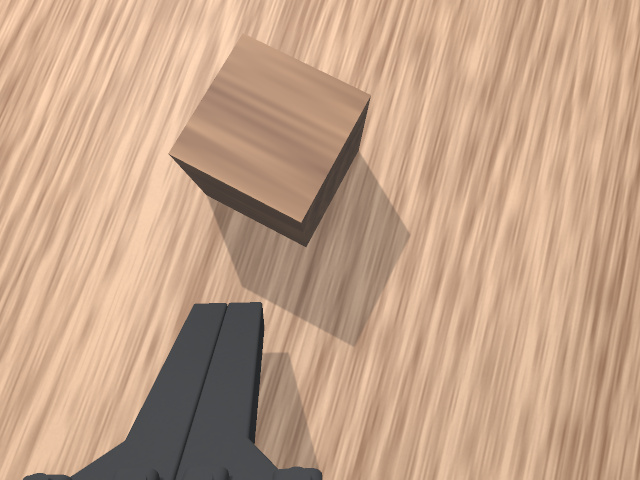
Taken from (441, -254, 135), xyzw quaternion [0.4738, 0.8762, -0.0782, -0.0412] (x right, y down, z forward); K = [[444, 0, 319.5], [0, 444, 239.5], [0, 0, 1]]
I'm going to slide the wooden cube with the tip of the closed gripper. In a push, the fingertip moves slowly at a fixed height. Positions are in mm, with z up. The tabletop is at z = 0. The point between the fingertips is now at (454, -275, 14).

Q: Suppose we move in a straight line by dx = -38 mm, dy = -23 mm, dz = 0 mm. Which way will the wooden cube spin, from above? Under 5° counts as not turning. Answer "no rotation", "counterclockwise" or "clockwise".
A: clockwise
